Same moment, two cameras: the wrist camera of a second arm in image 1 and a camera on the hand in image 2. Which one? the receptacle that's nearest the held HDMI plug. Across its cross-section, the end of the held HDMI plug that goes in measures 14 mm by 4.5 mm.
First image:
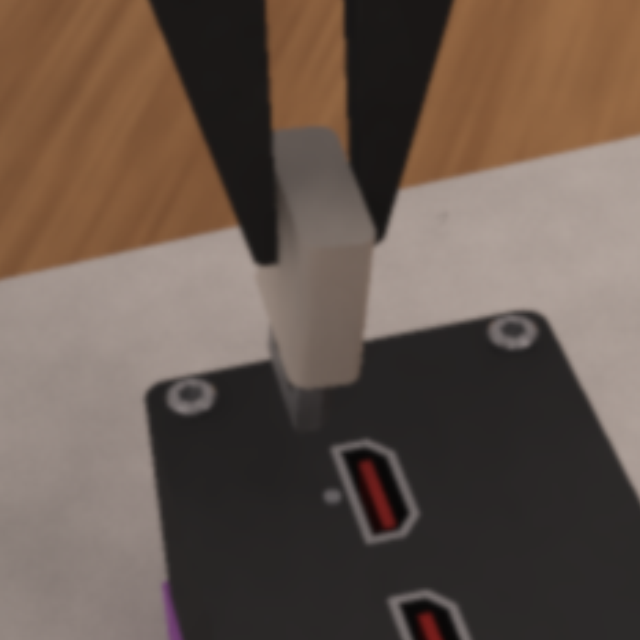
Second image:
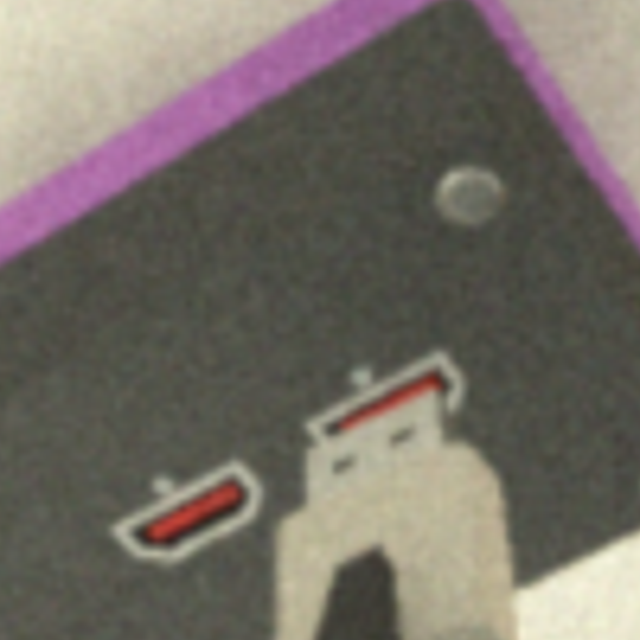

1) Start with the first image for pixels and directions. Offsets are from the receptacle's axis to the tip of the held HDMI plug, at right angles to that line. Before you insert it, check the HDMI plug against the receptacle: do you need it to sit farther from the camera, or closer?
Closer
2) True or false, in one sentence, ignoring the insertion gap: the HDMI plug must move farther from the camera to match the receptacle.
False, it must not move farther from the camera.
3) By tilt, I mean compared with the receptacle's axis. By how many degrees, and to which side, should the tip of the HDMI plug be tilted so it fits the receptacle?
6° to the right
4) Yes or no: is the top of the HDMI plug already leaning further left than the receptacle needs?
no
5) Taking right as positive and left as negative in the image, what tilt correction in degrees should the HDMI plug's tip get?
6°
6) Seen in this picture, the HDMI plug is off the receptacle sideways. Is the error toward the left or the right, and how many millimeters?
Toward the left, 8.4 mm
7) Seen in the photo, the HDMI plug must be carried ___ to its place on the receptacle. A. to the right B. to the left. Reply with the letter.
A
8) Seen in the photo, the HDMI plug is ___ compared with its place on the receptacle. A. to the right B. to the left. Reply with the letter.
B
